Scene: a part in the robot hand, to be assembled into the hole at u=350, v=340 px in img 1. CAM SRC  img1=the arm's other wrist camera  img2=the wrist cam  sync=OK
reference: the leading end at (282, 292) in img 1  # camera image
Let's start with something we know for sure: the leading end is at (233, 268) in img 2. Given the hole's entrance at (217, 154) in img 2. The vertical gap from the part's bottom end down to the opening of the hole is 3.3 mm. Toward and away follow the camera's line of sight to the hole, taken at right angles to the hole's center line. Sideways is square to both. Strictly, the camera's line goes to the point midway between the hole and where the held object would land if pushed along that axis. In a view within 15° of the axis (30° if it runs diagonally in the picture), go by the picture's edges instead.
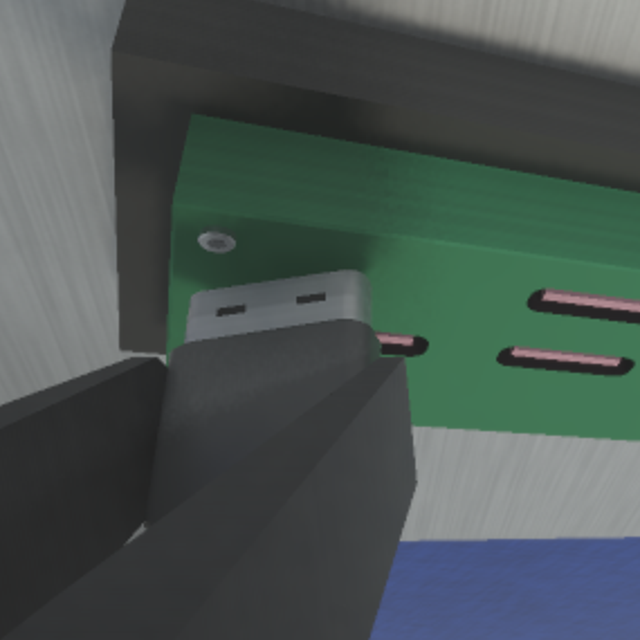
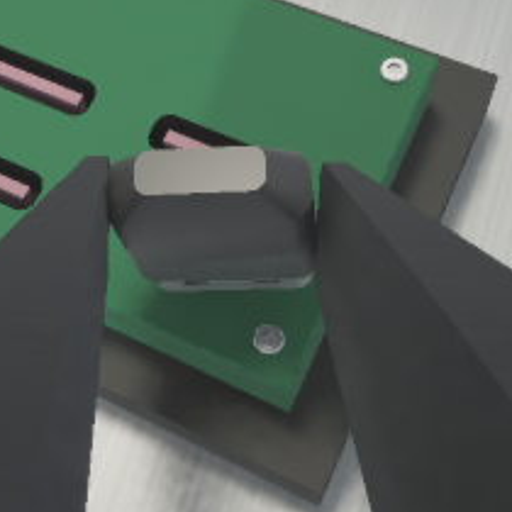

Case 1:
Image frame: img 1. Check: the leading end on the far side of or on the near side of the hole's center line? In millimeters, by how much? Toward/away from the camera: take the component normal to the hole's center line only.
17.9 mm to the near side
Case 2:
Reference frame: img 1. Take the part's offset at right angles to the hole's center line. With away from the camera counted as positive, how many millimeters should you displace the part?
17.9 mm
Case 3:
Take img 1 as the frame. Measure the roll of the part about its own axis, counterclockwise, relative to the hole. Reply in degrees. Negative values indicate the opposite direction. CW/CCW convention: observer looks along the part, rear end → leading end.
25
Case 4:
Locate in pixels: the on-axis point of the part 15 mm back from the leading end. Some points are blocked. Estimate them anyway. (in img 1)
(274, 388)
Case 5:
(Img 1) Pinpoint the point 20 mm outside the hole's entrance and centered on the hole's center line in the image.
(338, 460)
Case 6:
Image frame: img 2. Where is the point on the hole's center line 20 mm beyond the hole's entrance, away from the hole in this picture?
(209, 96)
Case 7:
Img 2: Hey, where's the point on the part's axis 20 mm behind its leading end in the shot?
(217, 222)
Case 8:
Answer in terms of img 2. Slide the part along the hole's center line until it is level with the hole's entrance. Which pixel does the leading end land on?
(234, 275)
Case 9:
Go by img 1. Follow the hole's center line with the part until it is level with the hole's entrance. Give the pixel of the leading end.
(285, 272)
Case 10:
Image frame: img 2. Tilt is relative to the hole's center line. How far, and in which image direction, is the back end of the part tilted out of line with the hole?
3° to the left
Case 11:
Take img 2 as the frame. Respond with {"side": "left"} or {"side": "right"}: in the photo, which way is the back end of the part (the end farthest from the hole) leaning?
{"side": "left"}
